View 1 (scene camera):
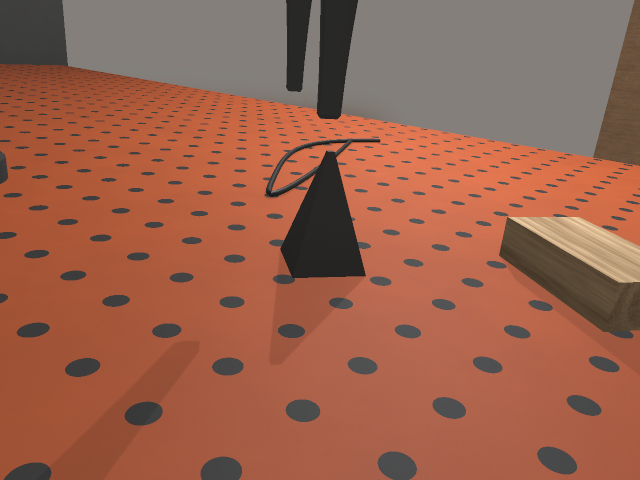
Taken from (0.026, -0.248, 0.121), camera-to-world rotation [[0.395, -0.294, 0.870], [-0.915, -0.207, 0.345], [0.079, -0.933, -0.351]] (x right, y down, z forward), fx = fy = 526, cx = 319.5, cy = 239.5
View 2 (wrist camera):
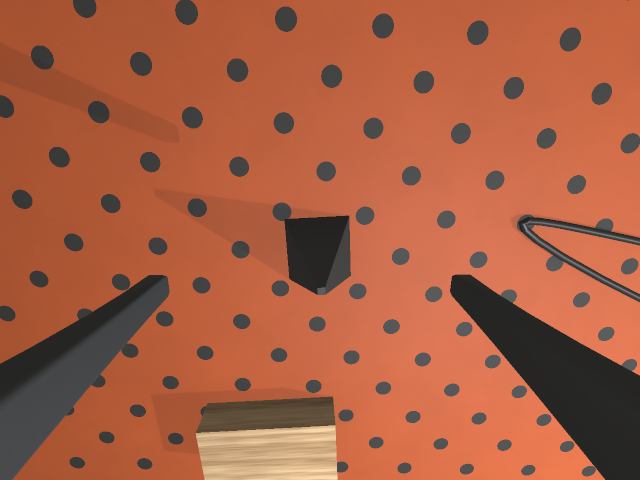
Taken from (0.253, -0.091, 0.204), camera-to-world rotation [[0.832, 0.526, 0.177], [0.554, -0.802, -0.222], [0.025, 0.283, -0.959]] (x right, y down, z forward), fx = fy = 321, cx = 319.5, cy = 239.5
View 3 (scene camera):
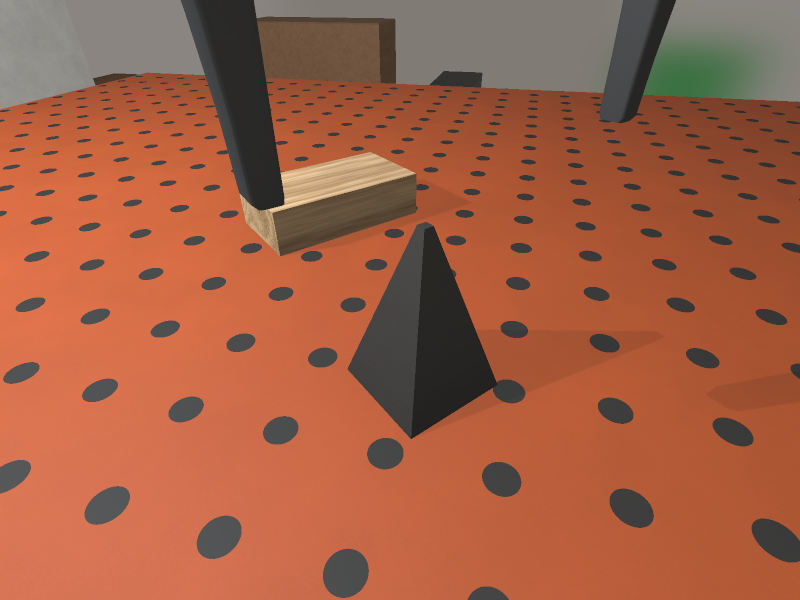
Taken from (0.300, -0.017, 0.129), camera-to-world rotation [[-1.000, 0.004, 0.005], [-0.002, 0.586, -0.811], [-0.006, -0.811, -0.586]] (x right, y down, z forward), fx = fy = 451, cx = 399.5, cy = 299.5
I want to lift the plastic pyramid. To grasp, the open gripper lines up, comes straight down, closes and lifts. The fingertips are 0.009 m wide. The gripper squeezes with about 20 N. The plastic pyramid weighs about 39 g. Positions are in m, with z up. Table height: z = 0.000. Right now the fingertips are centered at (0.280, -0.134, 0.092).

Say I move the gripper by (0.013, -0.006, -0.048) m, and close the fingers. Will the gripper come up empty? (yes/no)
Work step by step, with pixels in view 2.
Open fingertips: (224, 267) and (425, 267)
Their height above the table: 0.044 m
Way in: clear.
The fingers overlap it by 0.022 m from their tips.
Width at the pads: 0.016 m
Once gripped, the pads press on it about 15° from head-on.
Weight: about 39 g
Center of mass: (319, 257), 0.004 m horizontally from the middle of where it's gripped
The pads can hold that.
Answer: no

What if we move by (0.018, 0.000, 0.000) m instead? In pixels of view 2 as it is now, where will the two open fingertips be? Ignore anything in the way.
(211, 308) and (485, 307)

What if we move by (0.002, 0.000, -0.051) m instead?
(213, 246) and (414, 246)
